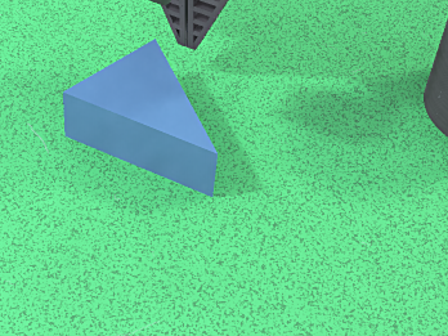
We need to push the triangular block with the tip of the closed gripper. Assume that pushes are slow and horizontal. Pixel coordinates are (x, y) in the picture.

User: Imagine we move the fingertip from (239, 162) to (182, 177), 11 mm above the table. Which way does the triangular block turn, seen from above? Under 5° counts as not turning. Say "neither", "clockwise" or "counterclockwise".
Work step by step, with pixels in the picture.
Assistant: In the picture, it goes mostly left.
The center of mass is at (143, 115). Projected to the push's height, it's at (143, 123).
The push's line passes below the center of mass.
Pushing left, below the center of mass, turns it clockwise.
Answer: clockwise
